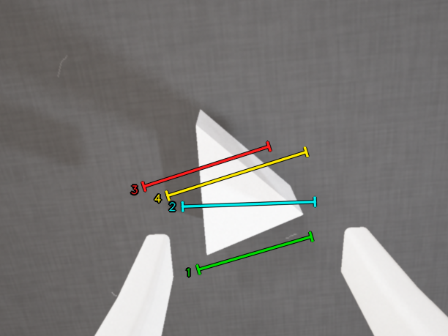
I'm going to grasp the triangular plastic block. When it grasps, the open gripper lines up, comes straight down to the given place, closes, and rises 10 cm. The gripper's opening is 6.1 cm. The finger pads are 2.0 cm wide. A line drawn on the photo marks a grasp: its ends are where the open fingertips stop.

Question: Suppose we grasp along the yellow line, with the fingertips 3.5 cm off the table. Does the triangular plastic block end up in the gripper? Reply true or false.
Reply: false
